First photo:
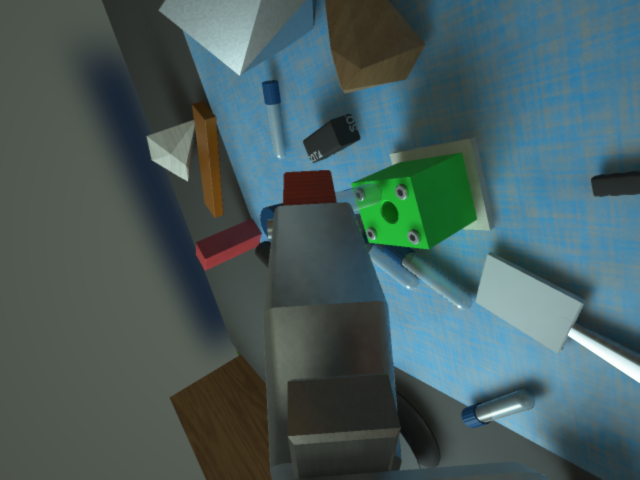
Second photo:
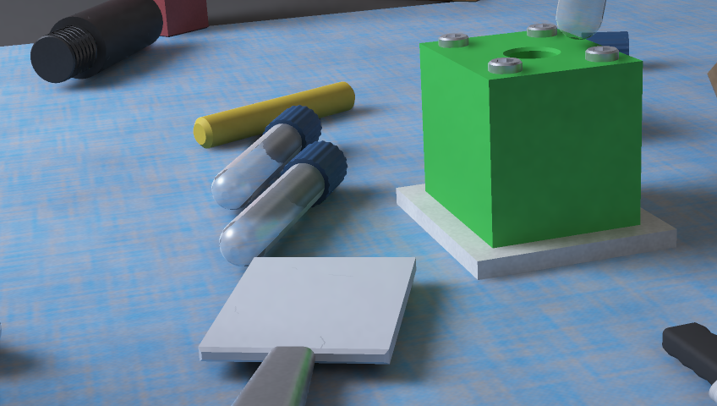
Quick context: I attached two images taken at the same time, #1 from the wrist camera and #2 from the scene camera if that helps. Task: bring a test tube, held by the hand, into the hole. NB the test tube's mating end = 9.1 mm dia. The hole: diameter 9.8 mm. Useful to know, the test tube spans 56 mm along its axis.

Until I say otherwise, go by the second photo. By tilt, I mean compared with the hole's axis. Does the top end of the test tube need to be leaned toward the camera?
No

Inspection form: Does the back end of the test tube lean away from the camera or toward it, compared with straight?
The back end leans 3° toward the camera.

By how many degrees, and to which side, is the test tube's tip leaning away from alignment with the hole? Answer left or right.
11 degrees, left

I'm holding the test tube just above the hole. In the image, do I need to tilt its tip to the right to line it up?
Yes

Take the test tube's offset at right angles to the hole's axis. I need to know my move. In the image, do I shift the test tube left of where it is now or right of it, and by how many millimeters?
Left of it, 8 mm

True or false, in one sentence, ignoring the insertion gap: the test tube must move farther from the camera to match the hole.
False, it must not move farther from the camera.

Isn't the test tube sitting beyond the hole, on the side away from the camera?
Yes

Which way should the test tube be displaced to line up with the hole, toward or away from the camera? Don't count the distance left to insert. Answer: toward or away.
toward
